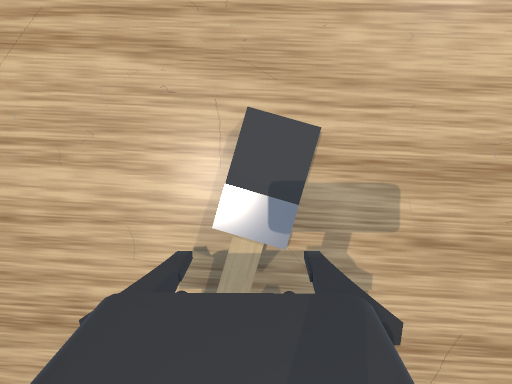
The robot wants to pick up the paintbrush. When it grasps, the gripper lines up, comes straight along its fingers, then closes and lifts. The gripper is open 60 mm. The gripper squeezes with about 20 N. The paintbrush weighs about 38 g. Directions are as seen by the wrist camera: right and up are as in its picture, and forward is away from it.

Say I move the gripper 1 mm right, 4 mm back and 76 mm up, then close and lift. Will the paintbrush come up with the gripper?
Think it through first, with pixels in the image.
Open fingertips: (191, 112) and (306, 110)
Their height above the table: 23 mm
Way in: clear.
Between the pads: nothing. They close 10 mm short of it.
Answer: No
